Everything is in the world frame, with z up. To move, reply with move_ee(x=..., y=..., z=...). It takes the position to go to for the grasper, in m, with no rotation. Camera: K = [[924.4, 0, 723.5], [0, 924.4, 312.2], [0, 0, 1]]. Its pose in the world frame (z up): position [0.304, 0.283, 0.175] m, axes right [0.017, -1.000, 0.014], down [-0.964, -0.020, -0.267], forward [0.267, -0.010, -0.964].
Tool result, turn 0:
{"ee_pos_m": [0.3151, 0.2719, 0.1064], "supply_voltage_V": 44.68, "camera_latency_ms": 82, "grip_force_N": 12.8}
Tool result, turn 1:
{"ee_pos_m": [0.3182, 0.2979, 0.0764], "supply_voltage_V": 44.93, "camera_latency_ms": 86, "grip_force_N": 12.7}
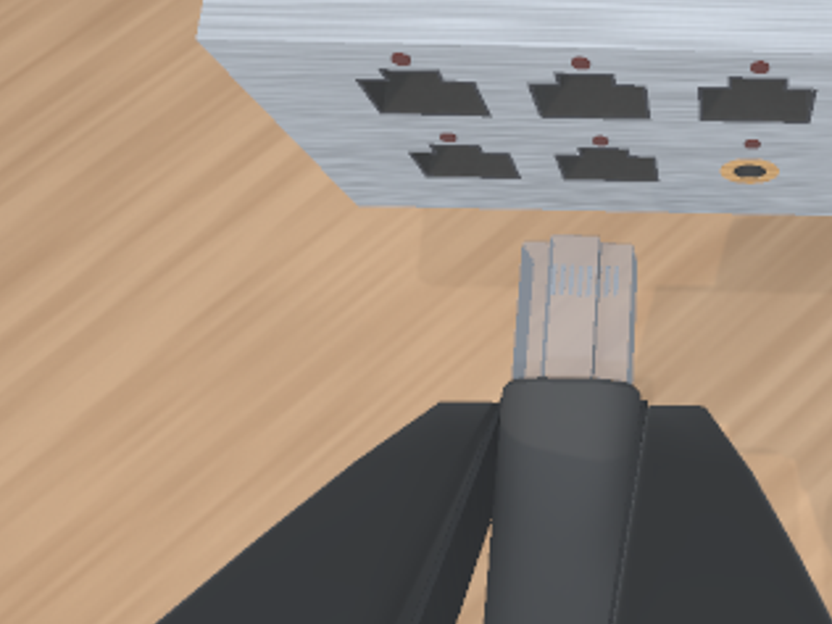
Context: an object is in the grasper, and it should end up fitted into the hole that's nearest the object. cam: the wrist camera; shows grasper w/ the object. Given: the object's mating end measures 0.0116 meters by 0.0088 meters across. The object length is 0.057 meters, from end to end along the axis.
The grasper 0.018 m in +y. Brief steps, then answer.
Now at [0.3182, 0.2979, 0.0764]
Move by [0.0000, 0.0180, 0.0000]
x: 0.3182 + 0.0000 = 0.3182
y: 0.2979 + 0.0180 = 0.3159
z: 0.0764 + 0.0000 = 0.0764
Answer: move_ee(x=0.3182, y=0.3159, z=0.0764)

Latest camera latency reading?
86 ms
